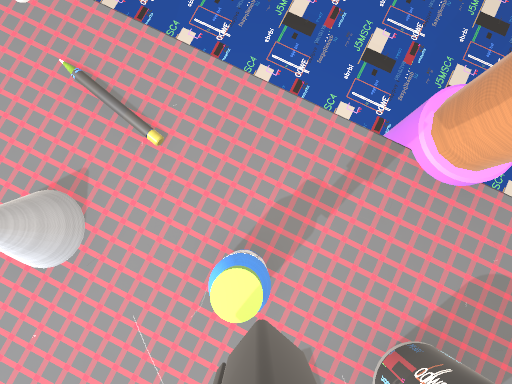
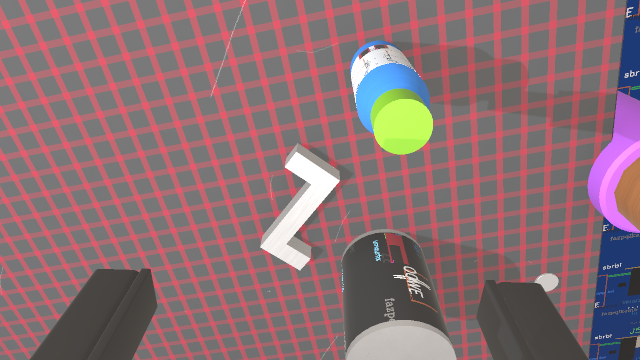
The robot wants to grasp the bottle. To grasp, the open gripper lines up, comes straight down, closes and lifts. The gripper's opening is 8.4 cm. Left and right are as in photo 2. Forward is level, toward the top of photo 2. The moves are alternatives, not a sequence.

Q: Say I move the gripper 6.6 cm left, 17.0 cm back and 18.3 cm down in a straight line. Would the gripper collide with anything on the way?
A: No.

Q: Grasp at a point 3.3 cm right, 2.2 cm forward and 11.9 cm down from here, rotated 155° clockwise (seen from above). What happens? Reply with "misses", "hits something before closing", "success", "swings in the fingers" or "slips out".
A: slips out

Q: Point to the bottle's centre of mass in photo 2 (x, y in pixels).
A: (386, 89)

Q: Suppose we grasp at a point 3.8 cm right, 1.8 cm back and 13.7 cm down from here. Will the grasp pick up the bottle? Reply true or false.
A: false

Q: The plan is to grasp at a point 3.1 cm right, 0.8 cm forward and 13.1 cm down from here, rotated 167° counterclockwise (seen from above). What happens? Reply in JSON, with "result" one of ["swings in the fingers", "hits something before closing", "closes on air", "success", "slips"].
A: {"result": "success"}

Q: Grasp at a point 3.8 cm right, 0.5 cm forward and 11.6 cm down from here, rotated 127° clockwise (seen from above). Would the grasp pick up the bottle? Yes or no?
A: Yes

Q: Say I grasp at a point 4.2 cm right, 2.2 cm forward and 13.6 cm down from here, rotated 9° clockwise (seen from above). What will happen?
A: It slips out as the fingers close.

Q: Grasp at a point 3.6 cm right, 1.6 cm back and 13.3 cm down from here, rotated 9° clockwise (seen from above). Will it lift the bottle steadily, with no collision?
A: No.

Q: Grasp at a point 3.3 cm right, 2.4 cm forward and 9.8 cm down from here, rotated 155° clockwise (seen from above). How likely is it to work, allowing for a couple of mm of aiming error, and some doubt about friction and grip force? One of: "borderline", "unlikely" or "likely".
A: unlikely

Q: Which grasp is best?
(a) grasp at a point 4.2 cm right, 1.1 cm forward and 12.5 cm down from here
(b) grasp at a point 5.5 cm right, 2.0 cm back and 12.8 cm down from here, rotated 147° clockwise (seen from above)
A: (a)
